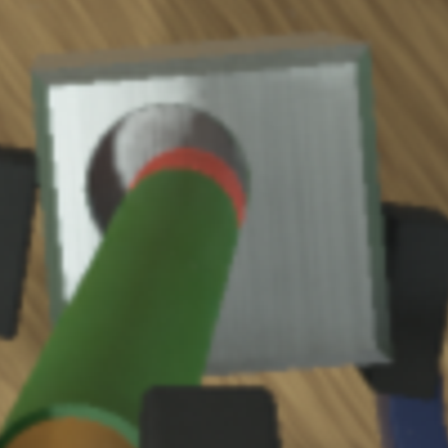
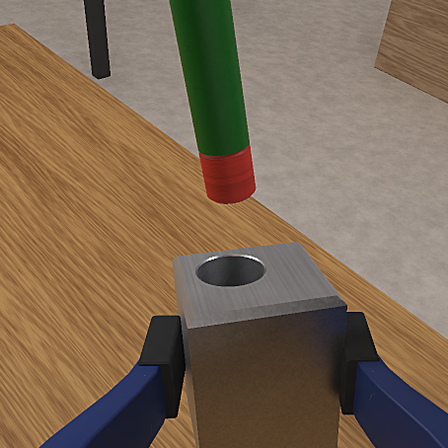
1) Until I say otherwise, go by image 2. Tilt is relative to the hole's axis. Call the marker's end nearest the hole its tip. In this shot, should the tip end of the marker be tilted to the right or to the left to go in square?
It should be tilted to the left.
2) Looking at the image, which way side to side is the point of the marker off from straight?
Right
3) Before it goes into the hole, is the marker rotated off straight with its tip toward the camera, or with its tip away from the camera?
It's rotated with its tip away from the camera.
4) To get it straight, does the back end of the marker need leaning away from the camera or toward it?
Away from the camera
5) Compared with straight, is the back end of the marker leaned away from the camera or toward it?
Toward the camera
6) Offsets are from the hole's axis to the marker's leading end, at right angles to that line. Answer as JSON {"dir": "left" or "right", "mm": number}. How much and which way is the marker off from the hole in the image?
{"dir": "right", "mm": 1.3}
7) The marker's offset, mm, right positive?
1.3 mm
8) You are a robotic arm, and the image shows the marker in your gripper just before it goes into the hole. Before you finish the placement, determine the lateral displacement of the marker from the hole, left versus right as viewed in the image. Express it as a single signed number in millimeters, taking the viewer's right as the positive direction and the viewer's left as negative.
+1.3 mm
